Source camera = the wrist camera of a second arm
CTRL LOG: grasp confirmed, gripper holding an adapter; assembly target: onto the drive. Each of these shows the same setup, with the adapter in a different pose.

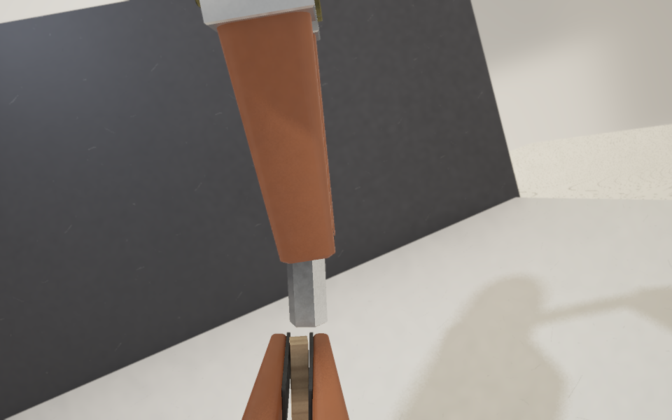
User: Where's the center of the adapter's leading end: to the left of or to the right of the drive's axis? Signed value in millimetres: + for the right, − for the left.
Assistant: 3.5
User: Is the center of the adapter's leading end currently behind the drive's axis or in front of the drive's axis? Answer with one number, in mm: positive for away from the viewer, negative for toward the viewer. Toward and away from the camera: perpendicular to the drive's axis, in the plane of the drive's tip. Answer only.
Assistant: 0.1
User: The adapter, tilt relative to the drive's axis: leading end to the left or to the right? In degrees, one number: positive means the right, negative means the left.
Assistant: 2

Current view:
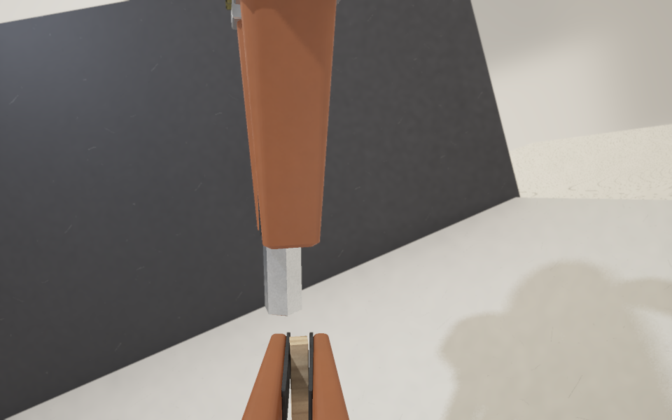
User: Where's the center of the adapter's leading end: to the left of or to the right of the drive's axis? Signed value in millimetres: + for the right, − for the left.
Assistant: -5.1
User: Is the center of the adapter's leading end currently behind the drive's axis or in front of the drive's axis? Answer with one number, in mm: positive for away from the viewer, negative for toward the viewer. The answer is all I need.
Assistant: 2.1
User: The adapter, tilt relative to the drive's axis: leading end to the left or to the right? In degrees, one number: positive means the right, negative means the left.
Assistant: 0

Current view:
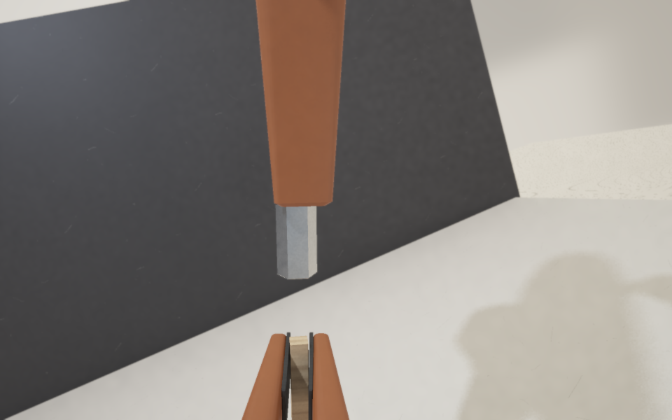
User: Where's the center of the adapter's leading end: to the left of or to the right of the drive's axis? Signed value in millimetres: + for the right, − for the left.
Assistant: 0.0
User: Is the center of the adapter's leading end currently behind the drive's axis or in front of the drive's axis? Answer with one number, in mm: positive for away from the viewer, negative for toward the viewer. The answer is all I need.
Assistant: 0.0
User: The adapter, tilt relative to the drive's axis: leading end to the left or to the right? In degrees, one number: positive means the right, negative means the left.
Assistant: 0

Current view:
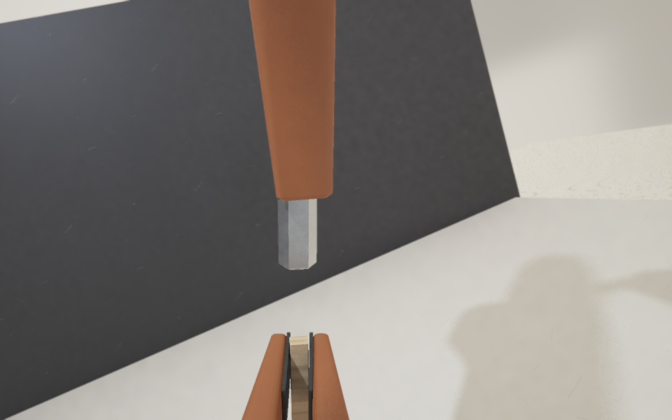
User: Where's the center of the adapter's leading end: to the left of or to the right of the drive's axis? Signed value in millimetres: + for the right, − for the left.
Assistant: 0.2
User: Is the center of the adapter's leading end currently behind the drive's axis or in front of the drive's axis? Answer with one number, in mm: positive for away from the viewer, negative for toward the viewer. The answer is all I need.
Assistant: 7.1
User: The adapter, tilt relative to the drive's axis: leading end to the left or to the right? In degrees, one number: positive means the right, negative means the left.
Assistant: -1
